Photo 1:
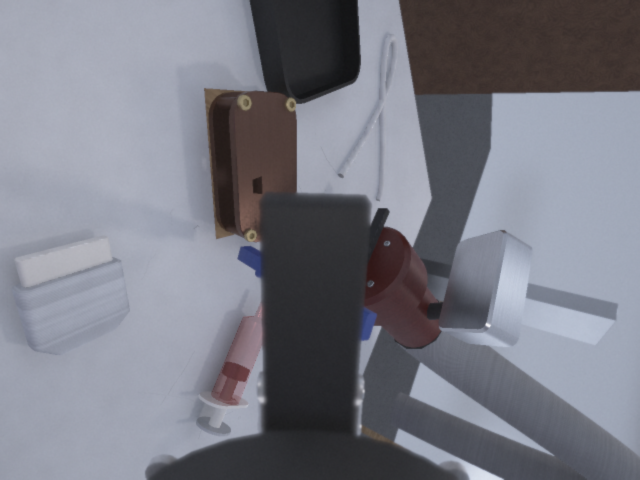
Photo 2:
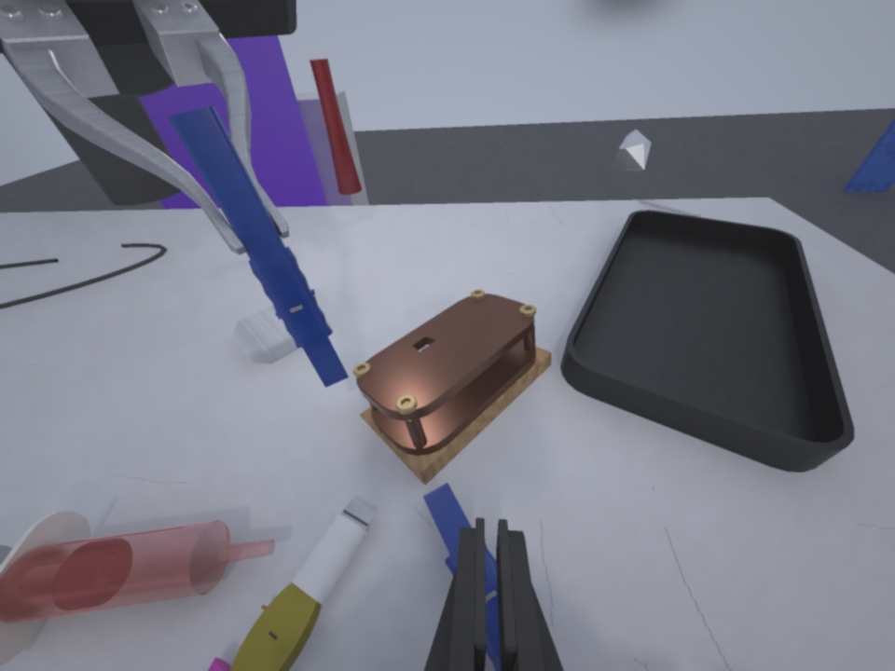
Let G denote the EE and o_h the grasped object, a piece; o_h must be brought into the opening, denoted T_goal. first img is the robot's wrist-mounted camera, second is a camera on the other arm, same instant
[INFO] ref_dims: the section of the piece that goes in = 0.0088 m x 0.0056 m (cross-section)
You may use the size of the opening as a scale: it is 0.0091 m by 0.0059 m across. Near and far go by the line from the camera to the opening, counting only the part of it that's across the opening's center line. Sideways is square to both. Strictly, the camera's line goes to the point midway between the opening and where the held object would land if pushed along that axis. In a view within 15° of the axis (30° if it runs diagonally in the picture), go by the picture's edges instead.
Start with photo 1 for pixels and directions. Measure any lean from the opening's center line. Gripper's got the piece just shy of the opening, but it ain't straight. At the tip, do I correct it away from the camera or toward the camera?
Toward

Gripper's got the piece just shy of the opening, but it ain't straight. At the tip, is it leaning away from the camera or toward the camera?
Away

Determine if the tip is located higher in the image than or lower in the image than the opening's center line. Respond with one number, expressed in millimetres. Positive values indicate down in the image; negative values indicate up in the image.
34.3

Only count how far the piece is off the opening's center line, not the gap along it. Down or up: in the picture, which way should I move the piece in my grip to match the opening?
up

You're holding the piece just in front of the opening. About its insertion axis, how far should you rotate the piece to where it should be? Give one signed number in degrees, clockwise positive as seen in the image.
-19.6°

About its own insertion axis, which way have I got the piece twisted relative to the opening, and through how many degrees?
Clockwise, through 19.6 degrees.

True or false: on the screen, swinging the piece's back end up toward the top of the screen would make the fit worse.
False

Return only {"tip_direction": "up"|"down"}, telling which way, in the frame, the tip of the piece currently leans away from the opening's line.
{"tip_direction": "up"}
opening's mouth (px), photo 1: (257, 185)
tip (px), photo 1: (243, 253)
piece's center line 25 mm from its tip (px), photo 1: (271, 269)
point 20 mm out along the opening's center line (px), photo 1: (283, 192)
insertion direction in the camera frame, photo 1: [-0.72, -0.23, 0.66]
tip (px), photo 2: (336, 378)
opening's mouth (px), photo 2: (423, 343)
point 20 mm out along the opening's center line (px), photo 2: (411, 299)
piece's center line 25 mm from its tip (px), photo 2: (305, 321)
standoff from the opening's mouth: 0.5 mm
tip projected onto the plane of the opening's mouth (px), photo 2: (337, 379)
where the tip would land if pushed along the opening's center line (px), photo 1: (242, 252)

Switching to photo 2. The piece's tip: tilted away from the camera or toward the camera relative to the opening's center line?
toward

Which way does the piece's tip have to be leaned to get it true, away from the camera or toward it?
Away
